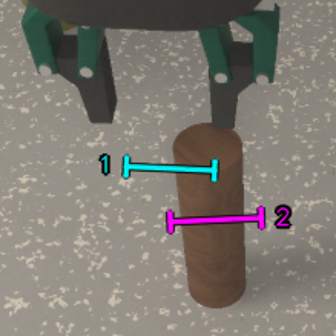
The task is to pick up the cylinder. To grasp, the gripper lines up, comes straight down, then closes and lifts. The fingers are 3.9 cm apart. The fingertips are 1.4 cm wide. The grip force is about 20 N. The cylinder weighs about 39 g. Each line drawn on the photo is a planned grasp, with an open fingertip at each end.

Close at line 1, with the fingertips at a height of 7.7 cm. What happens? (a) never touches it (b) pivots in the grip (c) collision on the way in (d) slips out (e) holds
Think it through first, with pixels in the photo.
Open fingertips: (126, 166) and (214, 170)
Way in: a finger hits the cylinder at (211, 145).
Answer: c
